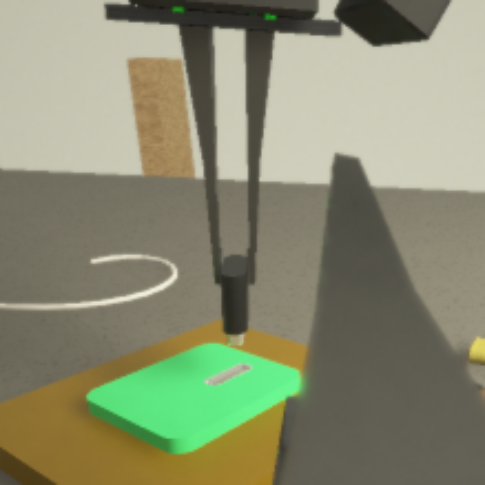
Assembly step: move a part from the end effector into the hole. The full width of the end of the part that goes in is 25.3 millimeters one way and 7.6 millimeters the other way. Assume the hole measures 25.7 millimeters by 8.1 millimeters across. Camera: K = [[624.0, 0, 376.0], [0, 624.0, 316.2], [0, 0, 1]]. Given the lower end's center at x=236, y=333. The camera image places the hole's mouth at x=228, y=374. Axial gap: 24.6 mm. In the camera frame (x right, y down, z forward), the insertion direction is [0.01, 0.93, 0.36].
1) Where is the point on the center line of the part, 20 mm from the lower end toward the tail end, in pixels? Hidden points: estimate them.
x=235, y=296
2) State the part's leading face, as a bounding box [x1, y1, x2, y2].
[226, 323, 245, 345]
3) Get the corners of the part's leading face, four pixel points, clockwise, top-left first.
x=230, y=323, x=245, y=323, x=243, y=345, x=226, y=345
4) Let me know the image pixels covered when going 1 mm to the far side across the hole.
0.8
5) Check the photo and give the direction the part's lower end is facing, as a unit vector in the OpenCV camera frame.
[-0.07, 0.91, 0.41]
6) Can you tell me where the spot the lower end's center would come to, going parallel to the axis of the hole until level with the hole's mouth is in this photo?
x=241, y=378
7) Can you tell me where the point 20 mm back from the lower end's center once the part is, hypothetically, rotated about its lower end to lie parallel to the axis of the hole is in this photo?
x=232, y=296
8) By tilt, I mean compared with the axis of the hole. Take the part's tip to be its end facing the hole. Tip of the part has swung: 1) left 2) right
1
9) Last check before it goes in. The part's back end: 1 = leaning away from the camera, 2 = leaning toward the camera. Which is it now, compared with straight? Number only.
2
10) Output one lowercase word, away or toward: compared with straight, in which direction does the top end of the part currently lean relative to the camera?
toward
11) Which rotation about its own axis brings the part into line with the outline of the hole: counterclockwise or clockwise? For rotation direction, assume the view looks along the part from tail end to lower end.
clockwise
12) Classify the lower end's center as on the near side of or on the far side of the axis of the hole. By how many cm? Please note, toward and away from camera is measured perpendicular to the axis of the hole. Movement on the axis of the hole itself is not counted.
Can't tell exactly from this view: probably between 1.10 cm to the near side and 0.10 cm to the far side. A closer look or another angle would help.
